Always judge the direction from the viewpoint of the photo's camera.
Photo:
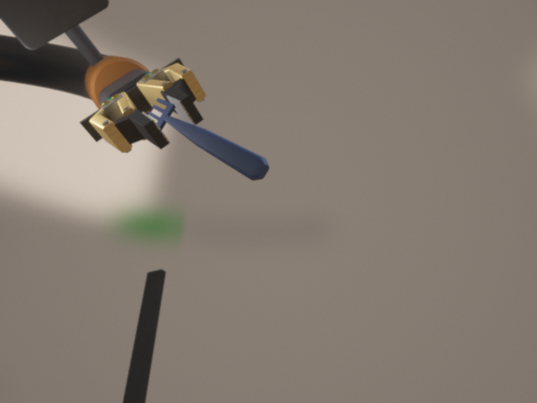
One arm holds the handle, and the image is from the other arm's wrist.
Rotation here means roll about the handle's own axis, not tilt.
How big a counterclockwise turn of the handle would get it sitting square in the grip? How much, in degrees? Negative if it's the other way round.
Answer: -24

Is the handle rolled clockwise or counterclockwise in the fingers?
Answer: counterclockwise
